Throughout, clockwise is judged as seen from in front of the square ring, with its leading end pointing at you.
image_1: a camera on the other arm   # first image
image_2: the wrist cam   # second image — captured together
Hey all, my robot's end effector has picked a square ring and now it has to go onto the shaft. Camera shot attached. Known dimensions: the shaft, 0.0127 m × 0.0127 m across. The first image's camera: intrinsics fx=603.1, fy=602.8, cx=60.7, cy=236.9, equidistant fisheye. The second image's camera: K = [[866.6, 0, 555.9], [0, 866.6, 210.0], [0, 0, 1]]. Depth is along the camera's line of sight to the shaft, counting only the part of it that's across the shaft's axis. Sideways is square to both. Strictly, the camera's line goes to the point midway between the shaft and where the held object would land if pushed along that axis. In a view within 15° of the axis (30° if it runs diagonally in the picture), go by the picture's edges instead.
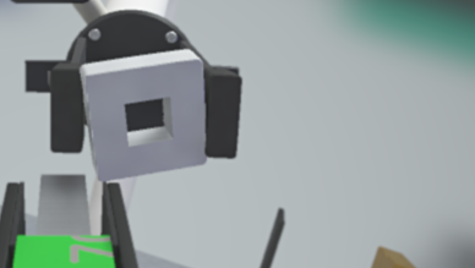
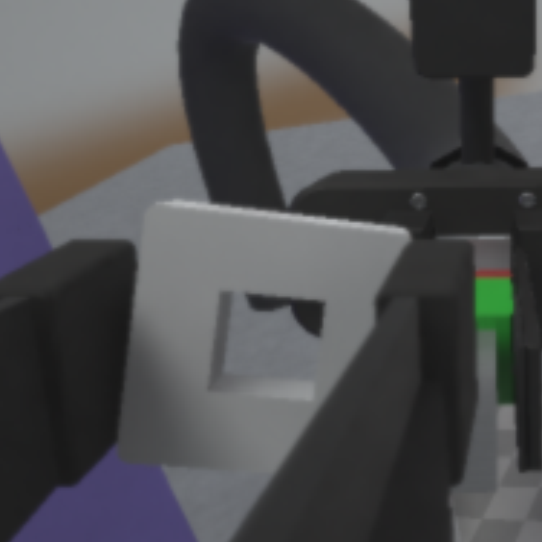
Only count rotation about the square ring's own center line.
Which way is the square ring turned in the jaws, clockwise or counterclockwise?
counterclockwise
